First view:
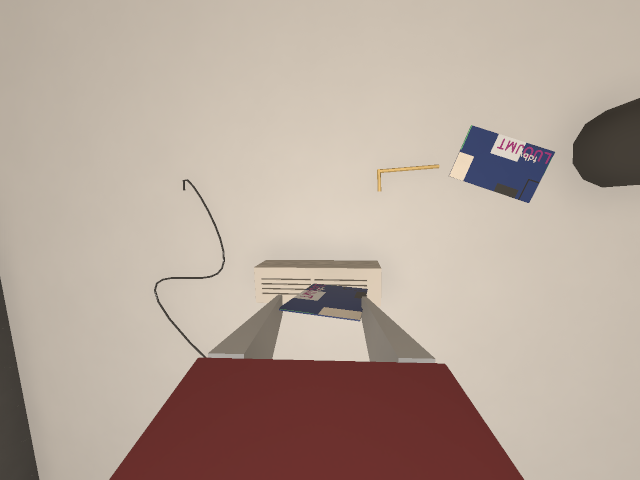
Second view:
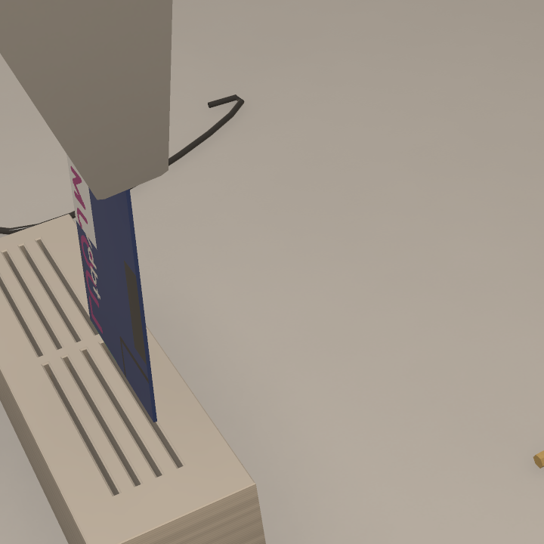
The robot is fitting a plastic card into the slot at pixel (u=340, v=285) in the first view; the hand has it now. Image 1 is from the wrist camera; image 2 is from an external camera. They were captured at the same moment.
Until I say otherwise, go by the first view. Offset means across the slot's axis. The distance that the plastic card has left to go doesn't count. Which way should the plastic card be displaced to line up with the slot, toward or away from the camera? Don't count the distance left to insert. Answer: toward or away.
away
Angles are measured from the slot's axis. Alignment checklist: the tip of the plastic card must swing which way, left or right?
left
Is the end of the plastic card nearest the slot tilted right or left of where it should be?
right
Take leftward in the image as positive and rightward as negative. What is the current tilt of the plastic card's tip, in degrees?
-8°
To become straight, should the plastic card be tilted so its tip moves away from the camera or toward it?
It should be tilted so its tip moves toward the camera.
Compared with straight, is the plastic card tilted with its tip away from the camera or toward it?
It's tilted with its tip away from the camera.
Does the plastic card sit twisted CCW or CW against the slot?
It sits twisted 3° CW.
